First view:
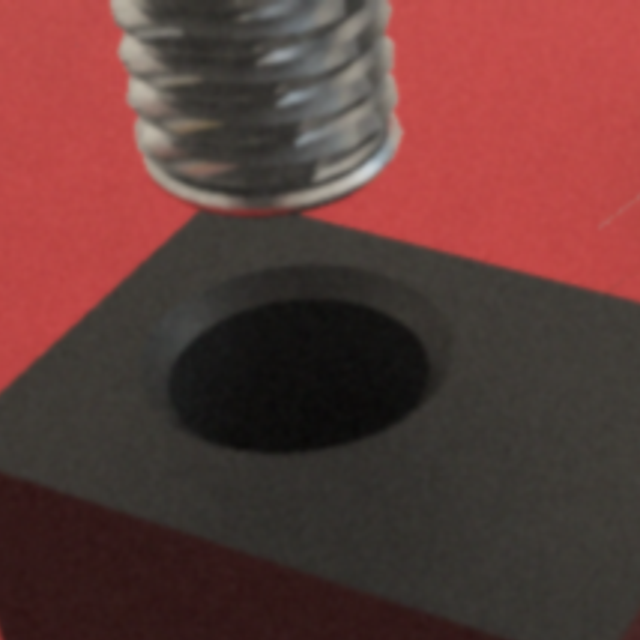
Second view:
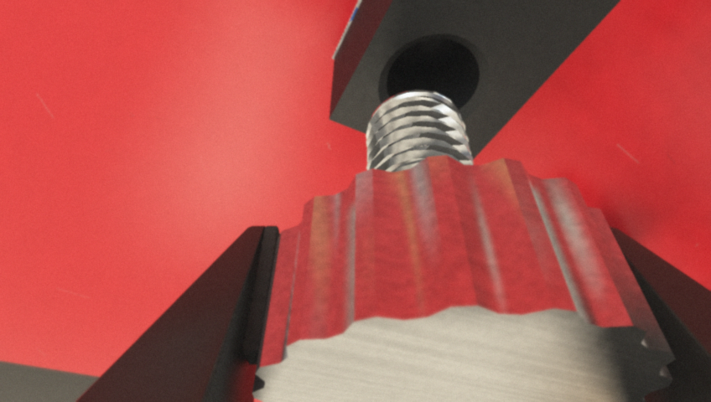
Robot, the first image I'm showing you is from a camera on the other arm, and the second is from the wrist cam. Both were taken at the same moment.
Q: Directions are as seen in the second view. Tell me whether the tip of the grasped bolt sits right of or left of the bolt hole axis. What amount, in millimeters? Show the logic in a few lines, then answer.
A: Leading end at (414, 128), bolt hole at (433, 87)
Gap along the axis ≈ 14.4 mm
Pushed straight in, it lands at (409, 89)
Its miss has a component of 24.5 px left
Scale that way ≈ 4.45 px/mm
Offset = 24.5 / 4.45 = 5.5 mm
Final answer: 5.5 mm left

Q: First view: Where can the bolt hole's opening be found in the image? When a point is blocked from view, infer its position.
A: (296, 353)

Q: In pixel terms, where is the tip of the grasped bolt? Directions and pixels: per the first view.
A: (272, 152)

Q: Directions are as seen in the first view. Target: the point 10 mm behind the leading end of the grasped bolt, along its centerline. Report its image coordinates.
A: (254, 24)

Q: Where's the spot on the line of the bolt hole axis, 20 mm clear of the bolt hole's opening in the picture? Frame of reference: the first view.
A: (263, 121)

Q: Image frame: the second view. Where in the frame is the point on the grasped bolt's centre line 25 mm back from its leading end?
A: (426, 222)

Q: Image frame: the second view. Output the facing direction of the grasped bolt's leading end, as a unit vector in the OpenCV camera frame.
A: [0.01, -0.74, 0.67]

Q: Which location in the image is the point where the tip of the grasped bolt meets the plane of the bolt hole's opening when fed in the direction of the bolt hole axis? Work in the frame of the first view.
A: (294, 313)
